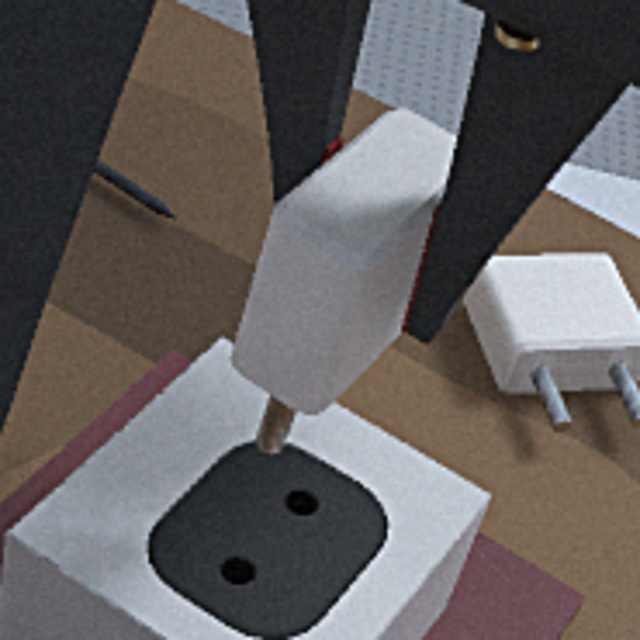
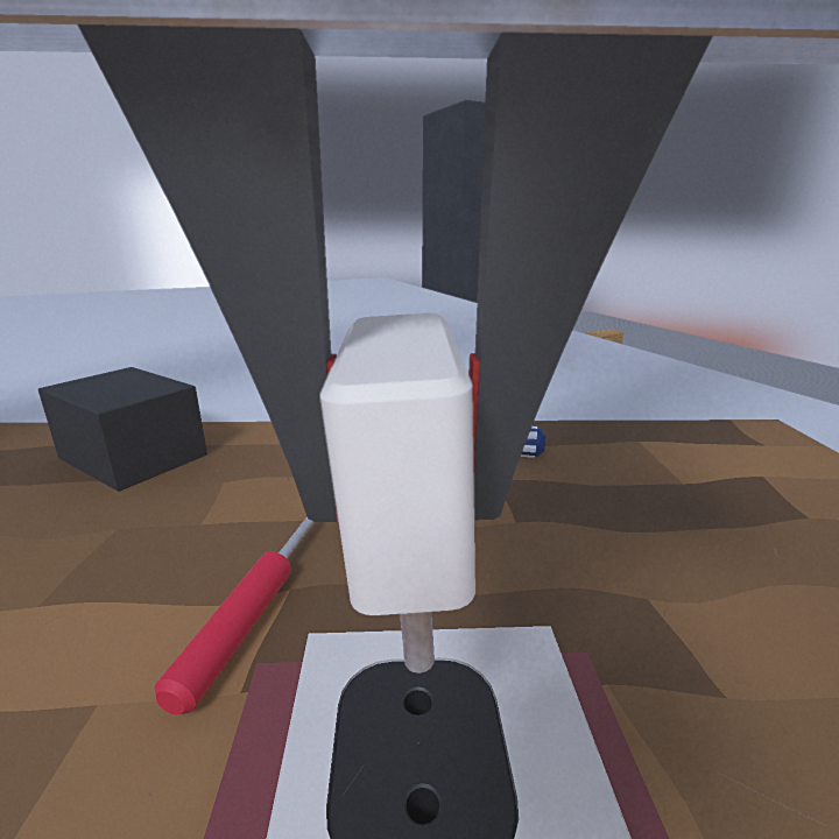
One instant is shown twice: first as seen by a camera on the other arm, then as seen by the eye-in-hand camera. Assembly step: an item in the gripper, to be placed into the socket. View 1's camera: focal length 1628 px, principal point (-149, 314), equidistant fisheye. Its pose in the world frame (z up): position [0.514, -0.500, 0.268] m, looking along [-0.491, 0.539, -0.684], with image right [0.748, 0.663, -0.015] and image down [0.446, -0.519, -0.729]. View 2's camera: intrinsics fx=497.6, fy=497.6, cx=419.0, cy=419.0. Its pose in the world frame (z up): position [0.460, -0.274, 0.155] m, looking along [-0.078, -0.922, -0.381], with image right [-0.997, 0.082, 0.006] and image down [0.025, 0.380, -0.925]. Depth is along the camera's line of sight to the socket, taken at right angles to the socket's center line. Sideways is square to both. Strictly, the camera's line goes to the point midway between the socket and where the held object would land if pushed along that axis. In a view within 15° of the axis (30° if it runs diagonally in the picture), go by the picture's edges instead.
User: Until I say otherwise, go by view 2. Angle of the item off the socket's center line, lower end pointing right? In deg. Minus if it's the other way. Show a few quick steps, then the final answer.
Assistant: Lower end at (417, 613)
30 mm back along its center line: (405, 448)
If it were straight, that would be at (418, 446)
The difference has a component of 13.7 px left
At about 7.17 px/mm, that's 13.7 / 7.17 = 1.9 mm
Its tail end leans asin(1.9 / 30) = 4° that way, so its lower end points right
Final answer: +4
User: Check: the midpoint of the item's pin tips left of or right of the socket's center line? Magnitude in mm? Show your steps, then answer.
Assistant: Lower end at (417, 613), socket at (420, 747)
Gap along the axis ≈ 30.7 mm
Pushed straight in, it lands at (417, 740)
Its miss has a component of 3.1 px left
Scale that way ≈ 5.4 px/mm
Offset = 3.1 / 5.4 = 0.6 mm
Final answer: Left, 0.6 mm
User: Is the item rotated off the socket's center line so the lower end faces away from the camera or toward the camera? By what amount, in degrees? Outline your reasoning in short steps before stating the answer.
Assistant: If it were straight, the item would be seen about 46° from end-on
It's seen about 45° from end-on
Its tail end leans 46 - 45 = 1° toward the camera, so its lower end points away from the camera
Final answer: Away, 1°
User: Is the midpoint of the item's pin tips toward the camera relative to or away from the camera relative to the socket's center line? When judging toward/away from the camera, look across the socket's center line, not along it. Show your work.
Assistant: View 2: lower end at (417, 613), socket at (420, 747)
View 1: lower end at (303, 410), socket at (270, 534)
Let g be the gap along the axis, d the offset away from view 2's camera, and s the offset to the right in view 2
s ≈ -0.6 mm
In view 2 it looks 18.3 mm out along the axis: 0.56 g + 0.83 d = 18.3
In view 1 it looks 19.1 mm out along the axis: 0.65 g - 0.69 d + 0.32 s = 19.1
Solving: g = 30.9 mm, d = 1.2 mm
Final answer: Away
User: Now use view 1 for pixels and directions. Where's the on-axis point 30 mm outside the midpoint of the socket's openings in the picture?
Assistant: (304, 407)
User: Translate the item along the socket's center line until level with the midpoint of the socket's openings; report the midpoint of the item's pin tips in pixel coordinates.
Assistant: (268, 540)
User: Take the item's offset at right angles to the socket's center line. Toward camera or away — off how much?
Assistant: 1.3 mm toward the camera.
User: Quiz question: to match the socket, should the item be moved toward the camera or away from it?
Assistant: Away from it
